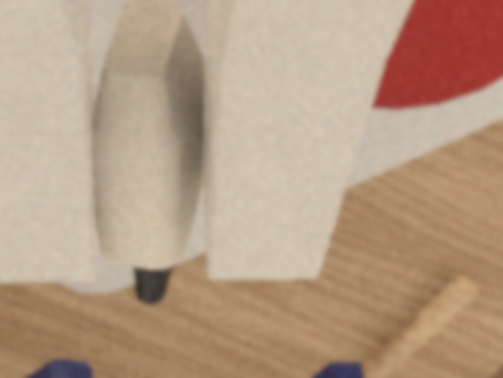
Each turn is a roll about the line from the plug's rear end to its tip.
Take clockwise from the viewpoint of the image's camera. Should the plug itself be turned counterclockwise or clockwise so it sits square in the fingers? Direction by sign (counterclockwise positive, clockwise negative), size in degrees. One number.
12.7

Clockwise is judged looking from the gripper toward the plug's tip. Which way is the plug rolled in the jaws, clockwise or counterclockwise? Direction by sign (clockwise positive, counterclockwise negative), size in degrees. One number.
12.7

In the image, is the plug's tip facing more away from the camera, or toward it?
Away
